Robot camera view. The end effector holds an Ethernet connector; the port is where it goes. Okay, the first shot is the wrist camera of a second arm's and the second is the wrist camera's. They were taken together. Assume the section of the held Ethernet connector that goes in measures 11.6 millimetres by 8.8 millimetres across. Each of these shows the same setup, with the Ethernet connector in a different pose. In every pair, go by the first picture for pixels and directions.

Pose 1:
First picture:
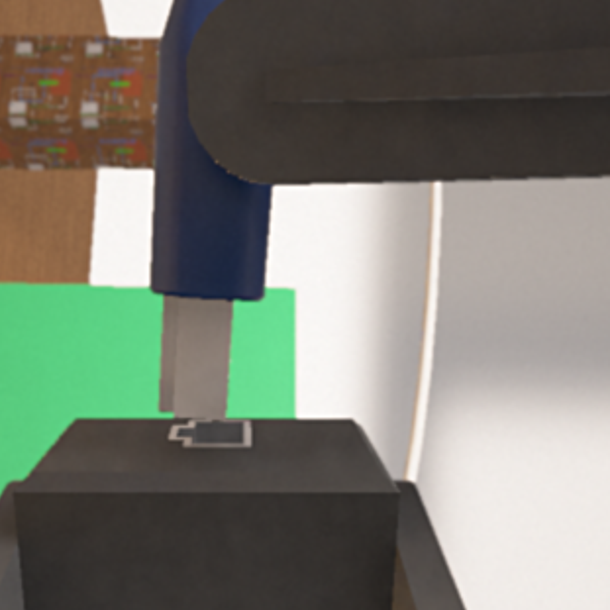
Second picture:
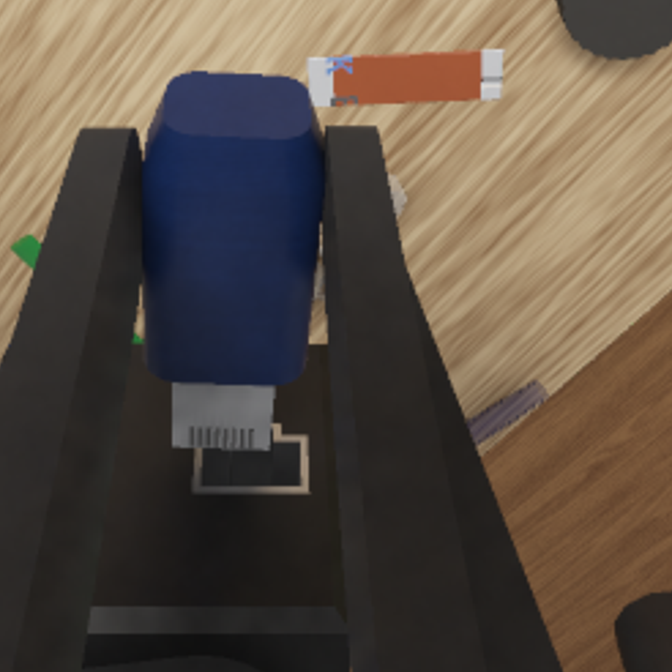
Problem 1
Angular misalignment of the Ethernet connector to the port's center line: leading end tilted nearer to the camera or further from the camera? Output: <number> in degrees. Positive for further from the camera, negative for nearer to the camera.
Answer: -2
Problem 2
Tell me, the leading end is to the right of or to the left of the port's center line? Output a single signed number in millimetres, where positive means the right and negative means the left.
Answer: -2.3
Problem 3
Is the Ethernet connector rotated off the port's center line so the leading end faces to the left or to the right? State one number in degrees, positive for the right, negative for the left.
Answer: -4
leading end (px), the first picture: (201, 412)
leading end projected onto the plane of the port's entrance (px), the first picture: (201, 439)

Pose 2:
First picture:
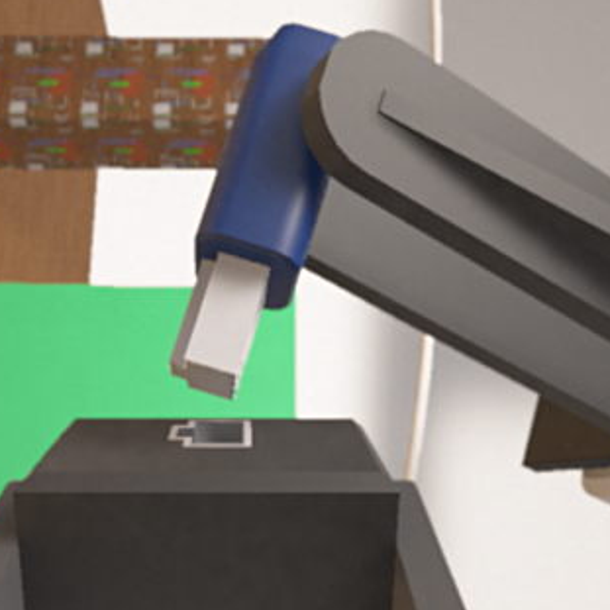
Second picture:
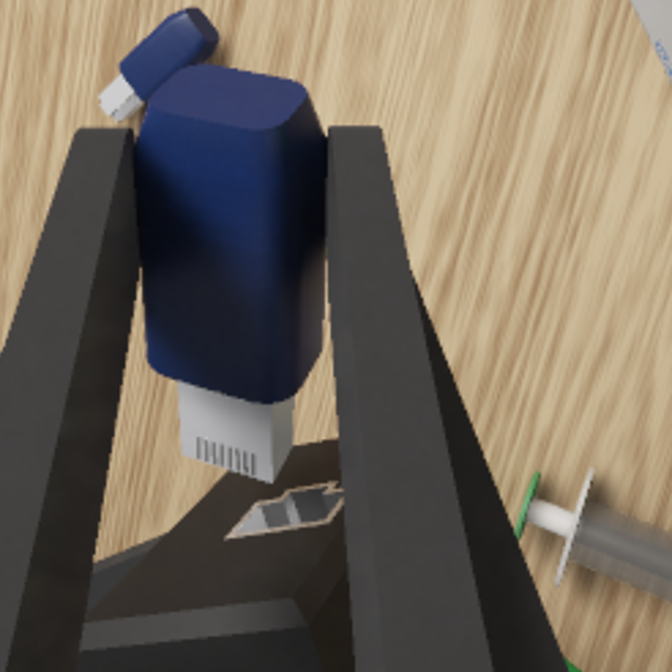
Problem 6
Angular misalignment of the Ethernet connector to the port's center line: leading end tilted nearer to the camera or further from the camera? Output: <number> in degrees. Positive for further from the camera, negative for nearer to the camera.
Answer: -28
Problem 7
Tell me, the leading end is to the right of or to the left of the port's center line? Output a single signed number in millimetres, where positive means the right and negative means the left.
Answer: -1.1
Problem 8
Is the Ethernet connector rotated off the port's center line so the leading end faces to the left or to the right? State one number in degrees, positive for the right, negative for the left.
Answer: -18
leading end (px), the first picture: (209, 382)
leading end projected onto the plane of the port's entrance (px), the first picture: (210, 441)

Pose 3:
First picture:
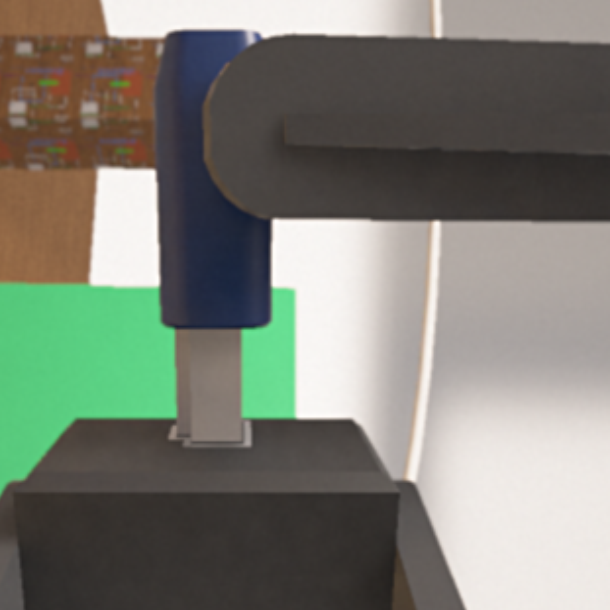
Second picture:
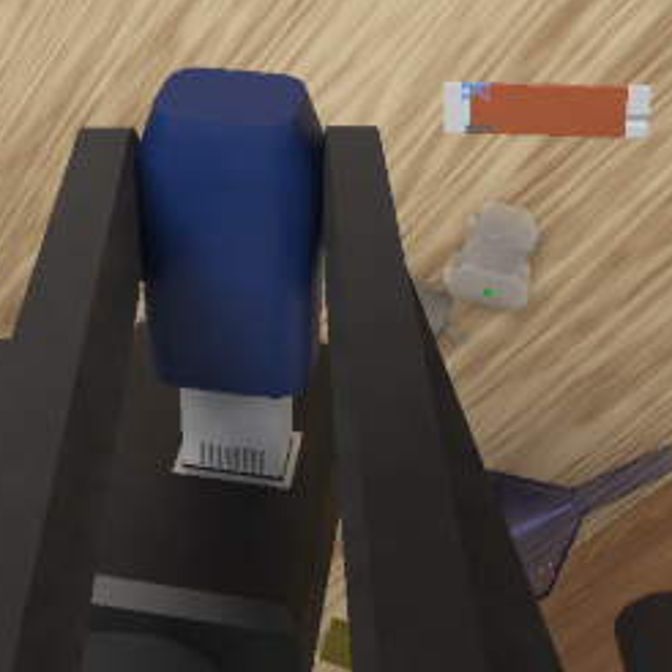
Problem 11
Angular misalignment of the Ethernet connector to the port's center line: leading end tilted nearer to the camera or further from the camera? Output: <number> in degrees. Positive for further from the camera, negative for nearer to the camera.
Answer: 0
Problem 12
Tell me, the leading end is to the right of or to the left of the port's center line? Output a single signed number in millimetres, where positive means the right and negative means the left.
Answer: -0.1
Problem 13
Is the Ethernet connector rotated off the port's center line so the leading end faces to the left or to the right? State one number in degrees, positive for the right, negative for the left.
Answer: 0
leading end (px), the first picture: (218, 431)
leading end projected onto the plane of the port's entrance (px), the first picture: (218, 432)

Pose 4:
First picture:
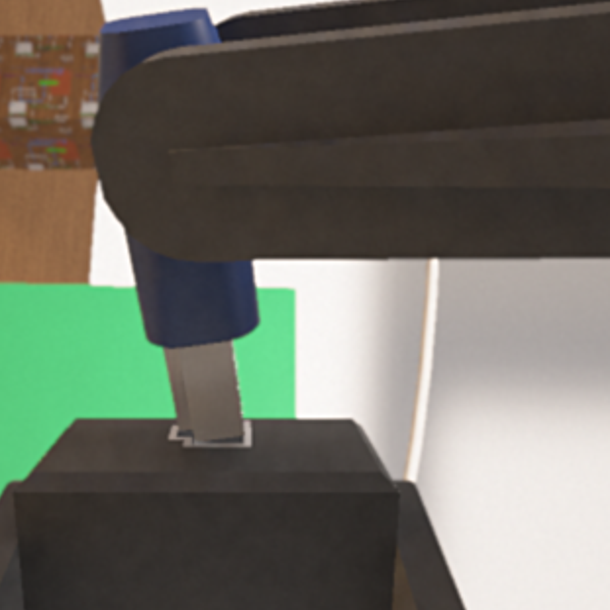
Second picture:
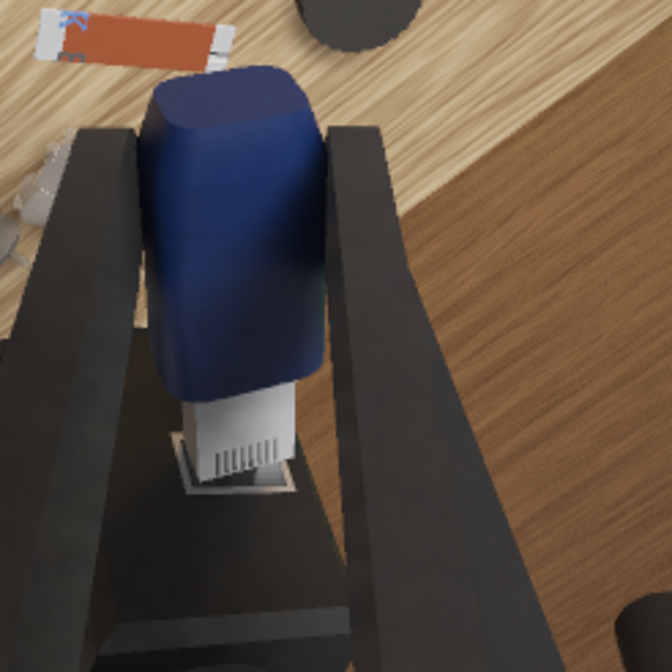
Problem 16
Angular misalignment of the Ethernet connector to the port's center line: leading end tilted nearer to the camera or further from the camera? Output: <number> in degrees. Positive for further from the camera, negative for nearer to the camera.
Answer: +17
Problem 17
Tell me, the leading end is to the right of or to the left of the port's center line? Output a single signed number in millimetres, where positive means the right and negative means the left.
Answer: +0.1
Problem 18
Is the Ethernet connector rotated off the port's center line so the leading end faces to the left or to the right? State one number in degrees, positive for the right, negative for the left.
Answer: +7
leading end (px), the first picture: (218, 417)
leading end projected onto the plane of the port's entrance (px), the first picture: (219, 432)
